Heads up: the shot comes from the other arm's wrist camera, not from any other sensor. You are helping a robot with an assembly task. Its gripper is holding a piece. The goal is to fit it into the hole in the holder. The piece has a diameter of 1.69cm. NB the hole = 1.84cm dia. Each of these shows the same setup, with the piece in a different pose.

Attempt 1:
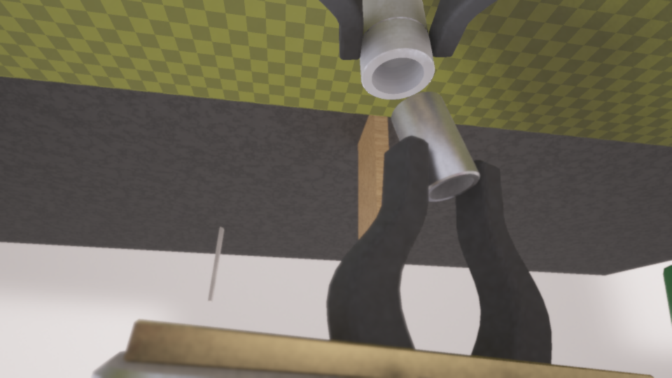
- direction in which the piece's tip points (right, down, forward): [-0.24, -0.87, 0.44]

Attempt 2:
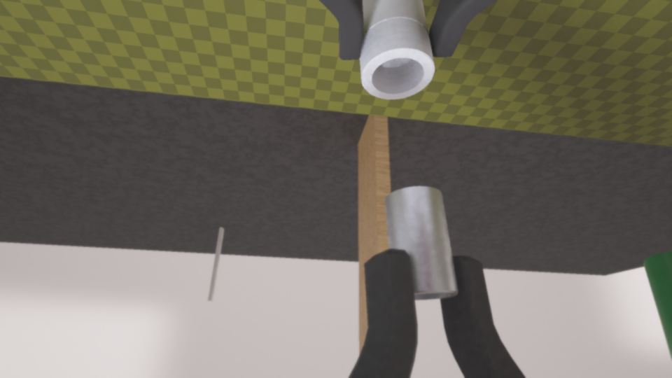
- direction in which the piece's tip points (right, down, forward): [-0.03, -0.91, 0.41]

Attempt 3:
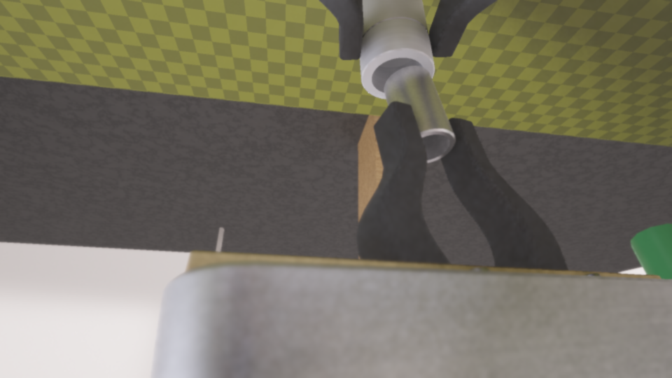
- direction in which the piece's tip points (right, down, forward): [-0.12, -0.84, 0.53]

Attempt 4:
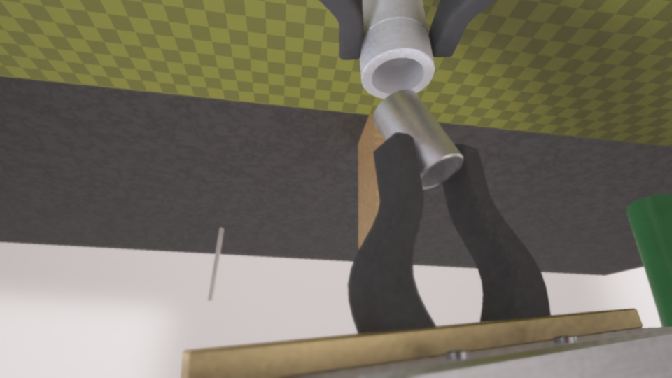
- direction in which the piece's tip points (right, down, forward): [-0.38, -0.79, 0.48]

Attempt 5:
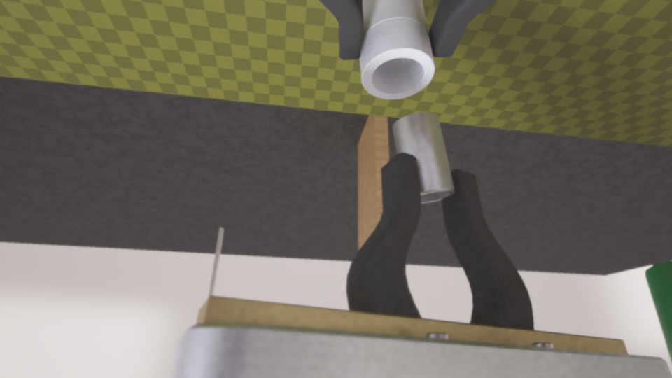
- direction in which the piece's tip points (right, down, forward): [-0.12, -0.95, 0.28]

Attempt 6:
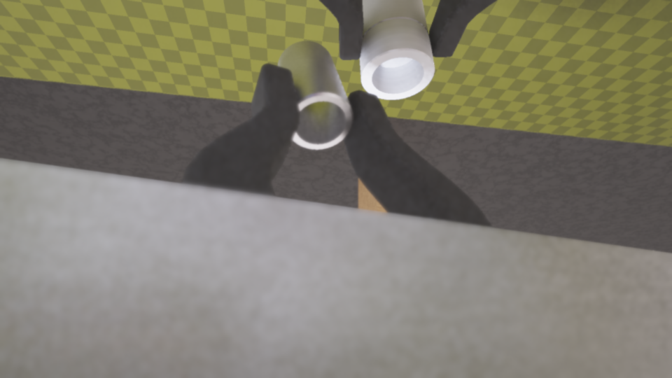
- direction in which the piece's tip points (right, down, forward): [-0.18, -0.71, 0.68]

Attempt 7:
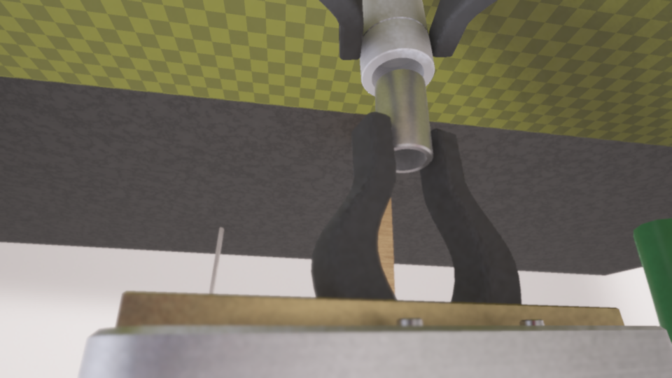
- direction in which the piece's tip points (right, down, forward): [0.03, -0.90, 0.44]

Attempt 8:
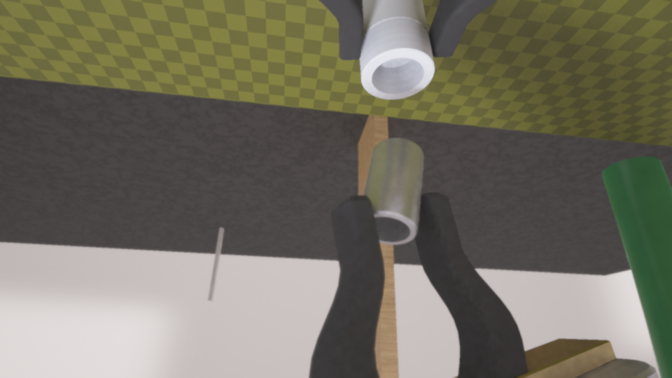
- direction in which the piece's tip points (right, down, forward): [0.21, -0.77, 0.60]
